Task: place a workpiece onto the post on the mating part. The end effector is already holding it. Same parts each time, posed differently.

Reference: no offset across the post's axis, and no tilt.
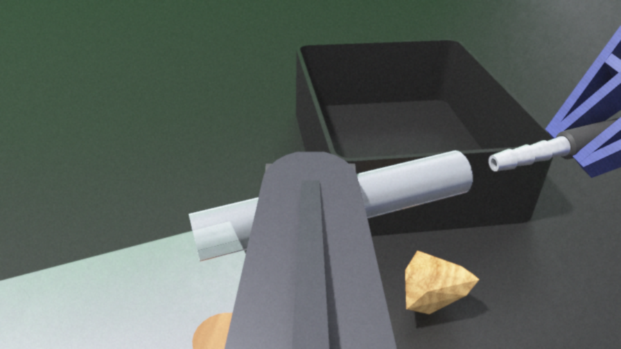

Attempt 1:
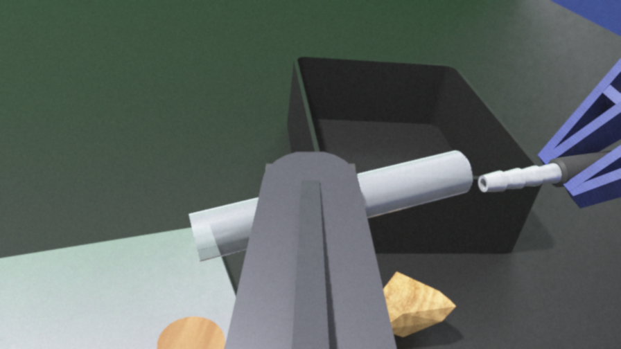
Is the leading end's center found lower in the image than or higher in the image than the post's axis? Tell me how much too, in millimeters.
higher, 3.0 mm
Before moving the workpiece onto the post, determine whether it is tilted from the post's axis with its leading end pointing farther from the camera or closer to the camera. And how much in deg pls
closer, 2 degrees
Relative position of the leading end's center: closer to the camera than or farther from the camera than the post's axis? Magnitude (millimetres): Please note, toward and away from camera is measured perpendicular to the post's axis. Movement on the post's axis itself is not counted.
farther, 1.6 mm
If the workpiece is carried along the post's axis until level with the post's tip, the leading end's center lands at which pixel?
(476, 169)
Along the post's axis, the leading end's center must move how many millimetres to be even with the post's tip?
3.4 mm

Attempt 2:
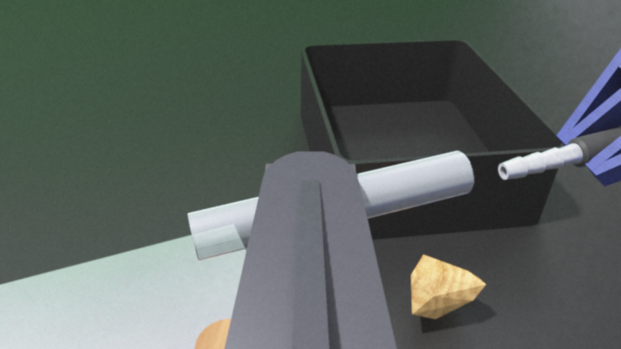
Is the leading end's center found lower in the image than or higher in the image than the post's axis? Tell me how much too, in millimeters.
higher, 1.8 mm
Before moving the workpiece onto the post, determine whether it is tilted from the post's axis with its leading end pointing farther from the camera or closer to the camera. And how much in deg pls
closer, 1 degree
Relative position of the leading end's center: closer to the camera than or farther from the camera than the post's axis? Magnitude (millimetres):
farther, 2.0 mm
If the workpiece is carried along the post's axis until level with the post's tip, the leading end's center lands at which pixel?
(495, 163)
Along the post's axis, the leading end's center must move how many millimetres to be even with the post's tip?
7.2 mm

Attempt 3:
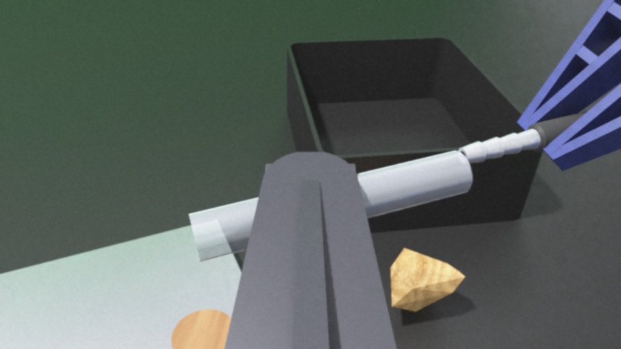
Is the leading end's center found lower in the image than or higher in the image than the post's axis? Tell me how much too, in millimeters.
lower, 2.9 mm
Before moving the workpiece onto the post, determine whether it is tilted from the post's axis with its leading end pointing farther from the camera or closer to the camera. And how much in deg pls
0 degrees
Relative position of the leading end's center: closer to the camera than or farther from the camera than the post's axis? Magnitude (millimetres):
closer, 0.2 mm
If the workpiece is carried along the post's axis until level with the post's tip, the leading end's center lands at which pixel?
(466, 169)
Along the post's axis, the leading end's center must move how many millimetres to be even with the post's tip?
1.3 mm

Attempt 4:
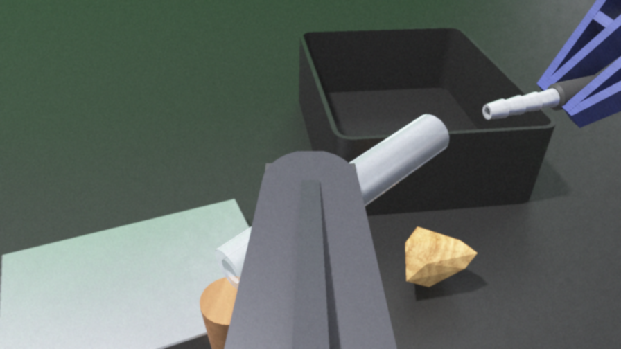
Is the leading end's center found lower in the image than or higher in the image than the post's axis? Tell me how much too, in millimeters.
lower, 1.7 mm
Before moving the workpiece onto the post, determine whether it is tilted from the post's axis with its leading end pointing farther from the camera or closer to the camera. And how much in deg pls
farther, 16 degrees
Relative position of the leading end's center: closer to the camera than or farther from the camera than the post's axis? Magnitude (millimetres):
farther, 1.9 mm
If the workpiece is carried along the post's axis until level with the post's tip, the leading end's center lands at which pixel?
(483, 121)
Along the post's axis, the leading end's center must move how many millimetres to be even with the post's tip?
12.1 mm

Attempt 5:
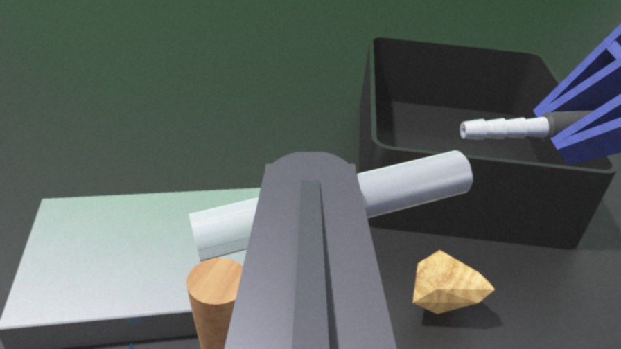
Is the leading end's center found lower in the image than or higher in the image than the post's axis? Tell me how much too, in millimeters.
lower, 8.1 mm
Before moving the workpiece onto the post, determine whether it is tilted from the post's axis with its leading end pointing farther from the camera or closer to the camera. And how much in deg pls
farther, 10 degrees
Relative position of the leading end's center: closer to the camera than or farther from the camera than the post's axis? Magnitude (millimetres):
closer, 1.0 mm
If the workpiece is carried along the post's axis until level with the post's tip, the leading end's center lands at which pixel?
(466, 171)
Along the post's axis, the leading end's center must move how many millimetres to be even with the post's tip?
1.1 mm

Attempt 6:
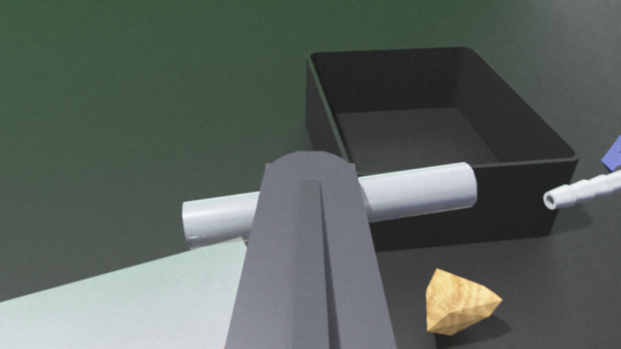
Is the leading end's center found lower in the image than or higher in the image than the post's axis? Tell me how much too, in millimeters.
higher, 6.7 mm
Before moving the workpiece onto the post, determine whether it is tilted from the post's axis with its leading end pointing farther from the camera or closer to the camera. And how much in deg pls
closer, 8 degrees
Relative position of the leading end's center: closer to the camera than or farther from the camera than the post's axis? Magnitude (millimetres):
farther, 4.8 mm
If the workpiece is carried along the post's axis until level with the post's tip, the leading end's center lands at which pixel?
(523, 170)
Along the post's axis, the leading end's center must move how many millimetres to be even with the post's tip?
12.0 mm

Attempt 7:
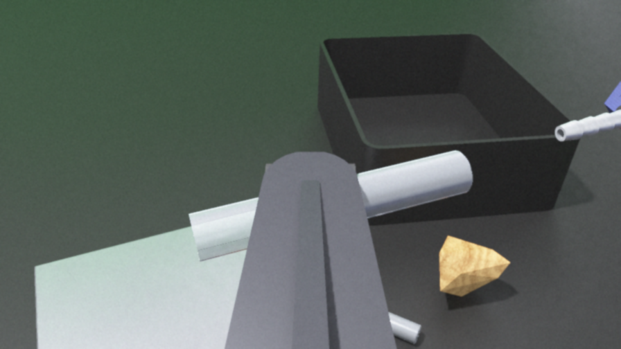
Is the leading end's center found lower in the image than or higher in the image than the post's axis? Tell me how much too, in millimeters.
lower, 2.6 mm
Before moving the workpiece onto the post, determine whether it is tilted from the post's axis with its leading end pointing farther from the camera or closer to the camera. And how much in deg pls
0 degrees
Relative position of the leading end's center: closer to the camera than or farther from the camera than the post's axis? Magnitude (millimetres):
closer, 2.4 mm
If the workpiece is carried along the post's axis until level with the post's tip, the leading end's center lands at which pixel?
(571, 143)
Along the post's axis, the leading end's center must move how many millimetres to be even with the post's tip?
26.1 mm
